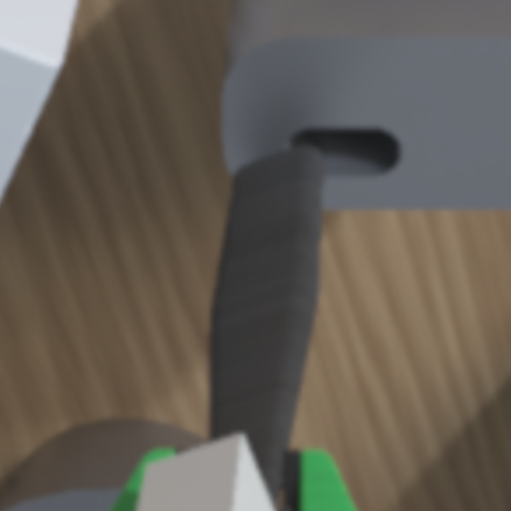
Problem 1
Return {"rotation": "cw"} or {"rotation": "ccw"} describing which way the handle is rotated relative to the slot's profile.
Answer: {"rotation": "ccw"}

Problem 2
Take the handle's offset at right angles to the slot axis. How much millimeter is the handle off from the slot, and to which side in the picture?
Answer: 9.4 mm to the left

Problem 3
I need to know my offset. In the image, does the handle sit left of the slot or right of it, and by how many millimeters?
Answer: Left of it, 9.4 mm

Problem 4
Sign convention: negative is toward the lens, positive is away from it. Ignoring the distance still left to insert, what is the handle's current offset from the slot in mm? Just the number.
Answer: 1.3

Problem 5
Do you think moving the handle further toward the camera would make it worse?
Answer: No

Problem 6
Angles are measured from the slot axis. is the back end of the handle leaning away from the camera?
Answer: no

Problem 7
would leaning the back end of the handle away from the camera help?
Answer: yes

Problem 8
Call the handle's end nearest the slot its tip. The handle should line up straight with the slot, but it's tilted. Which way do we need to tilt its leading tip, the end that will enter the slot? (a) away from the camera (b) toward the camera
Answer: b
